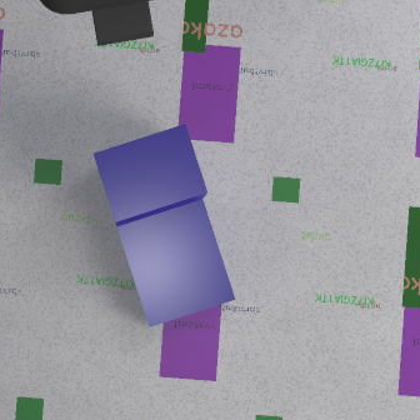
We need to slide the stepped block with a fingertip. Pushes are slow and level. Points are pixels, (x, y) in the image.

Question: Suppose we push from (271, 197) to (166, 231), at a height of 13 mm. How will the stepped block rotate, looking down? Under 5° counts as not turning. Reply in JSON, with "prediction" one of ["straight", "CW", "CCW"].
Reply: {"prediction": "CW"}

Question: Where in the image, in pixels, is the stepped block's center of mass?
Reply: (158, 208)

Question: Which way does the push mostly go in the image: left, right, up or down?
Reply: left
